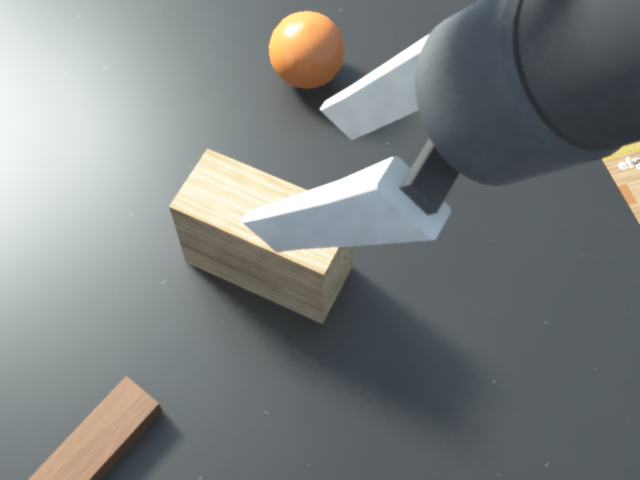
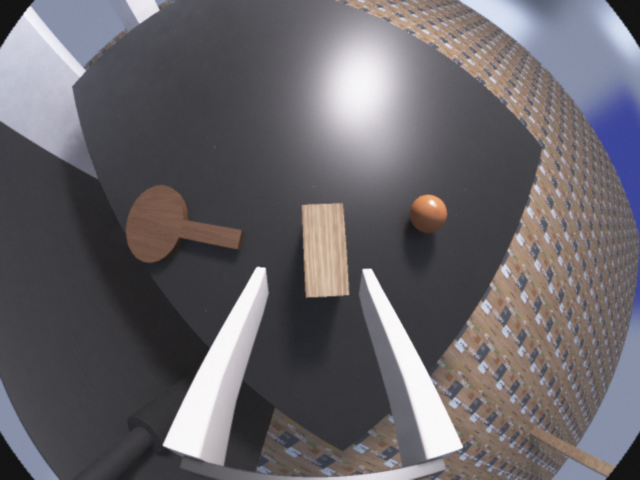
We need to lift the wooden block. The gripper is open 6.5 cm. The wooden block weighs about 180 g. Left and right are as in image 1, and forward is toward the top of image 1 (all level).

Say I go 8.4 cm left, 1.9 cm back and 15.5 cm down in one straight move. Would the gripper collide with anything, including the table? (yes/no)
yes
